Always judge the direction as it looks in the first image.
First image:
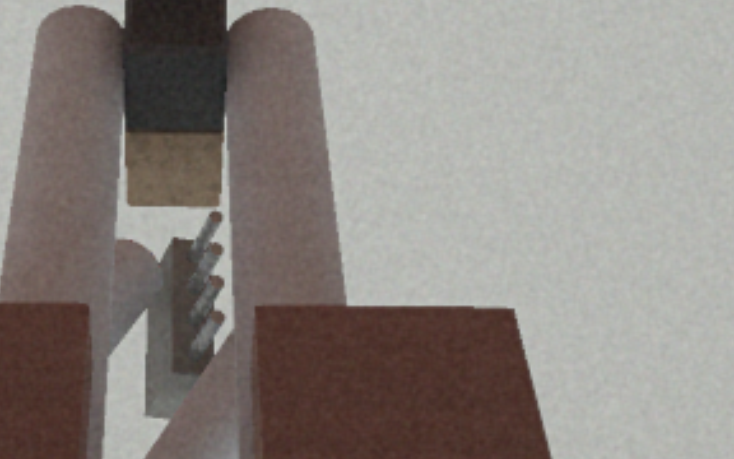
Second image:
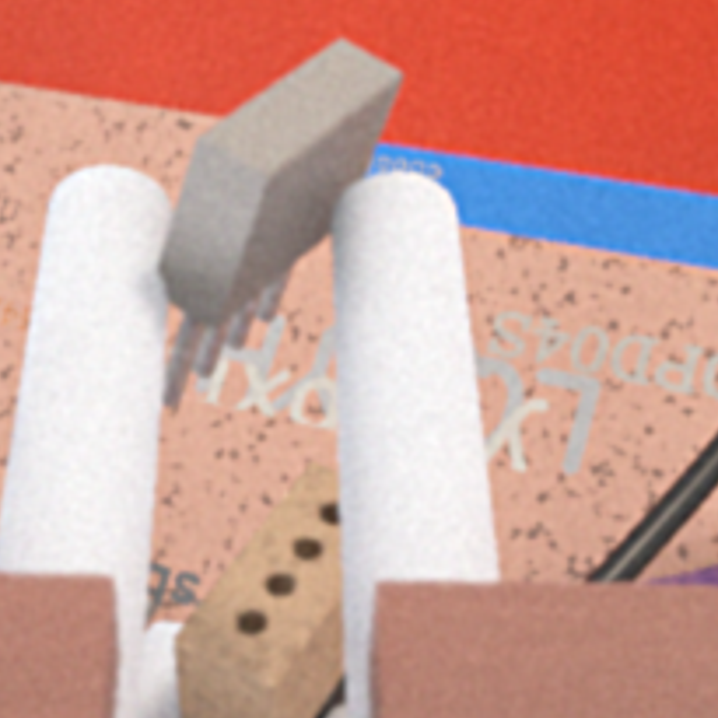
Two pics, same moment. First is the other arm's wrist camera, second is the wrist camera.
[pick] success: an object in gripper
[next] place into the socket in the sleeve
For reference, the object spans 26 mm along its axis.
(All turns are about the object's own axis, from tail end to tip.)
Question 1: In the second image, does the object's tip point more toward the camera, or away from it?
away
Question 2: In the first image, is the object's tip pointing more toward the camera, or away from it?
toward
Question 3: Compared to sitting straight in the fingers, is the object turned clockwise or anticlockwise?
anticlockwise
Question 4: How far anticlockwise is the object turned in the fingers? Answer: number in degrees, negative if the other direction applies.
31
